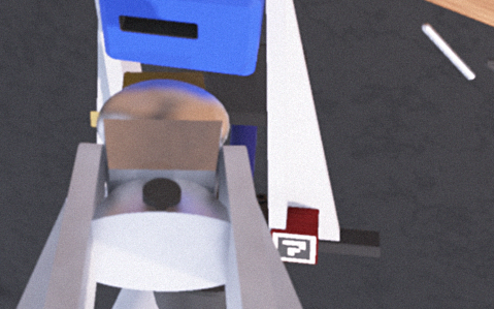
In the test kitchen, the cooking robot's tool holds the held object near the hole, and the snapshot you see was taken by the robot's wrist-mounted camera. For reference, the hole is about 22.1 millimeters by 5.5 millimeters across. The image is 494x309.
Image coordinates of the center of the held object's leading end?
(163, 78)
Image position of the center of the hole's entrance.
(158, 27)
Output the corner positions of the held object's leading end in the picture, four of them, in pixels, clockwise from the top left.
(125, 71), (201, 72), (200, 85), (125, 84)
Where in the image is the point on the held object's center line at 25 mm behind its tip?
(162, 137)
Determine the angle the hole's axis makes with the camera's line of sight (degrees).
42
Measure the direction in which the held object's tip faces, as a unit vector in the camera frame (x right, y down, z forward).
[0.03, -0.56, 0.83]
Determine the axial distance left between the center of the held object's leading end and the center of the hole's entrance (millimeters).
18
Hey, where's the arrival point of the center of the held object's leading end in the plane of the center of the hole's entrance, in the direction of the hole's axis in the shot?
(176, 32)
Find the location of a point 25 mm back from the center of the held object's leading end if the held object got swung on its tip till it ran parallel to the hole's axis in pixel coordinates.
(142, 152)
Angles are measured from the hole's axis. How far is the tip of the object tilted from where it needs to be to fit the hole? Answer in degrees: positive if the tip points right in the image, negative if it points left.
-8°
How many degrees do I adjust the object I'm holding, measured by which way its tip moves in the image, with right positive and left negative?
8°
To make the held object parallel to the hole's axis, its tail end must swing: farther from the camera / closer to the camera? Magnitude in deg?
15 deg farther
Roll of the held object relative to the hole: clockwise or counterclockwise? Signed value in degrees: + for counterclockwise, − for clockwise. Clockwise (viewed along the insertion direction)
-1
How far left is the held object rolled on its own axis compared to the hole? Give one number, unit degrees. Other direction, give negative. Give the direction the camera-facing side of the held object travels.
-1
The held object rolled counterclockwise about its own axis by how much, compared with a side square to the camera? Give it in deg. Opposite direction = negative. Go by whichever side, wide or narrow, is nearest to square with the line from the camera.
0
